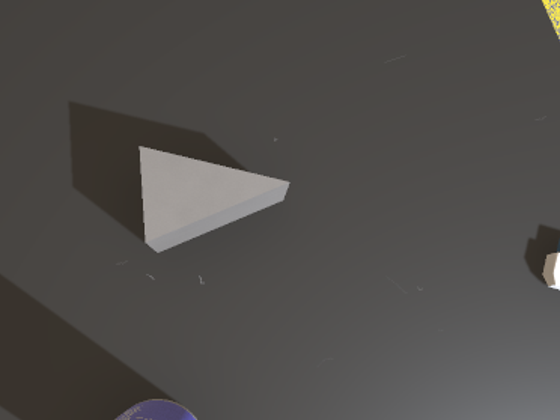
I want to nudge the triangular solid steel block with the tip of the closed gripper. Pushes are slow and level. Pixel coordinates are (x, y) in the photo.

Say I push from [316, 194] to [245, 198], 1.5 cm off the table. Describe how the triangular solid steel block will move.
It slides along with almost no turn.

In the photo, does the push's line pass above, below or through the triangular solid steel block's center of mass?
Through it

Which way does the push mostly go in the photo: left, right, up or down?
left
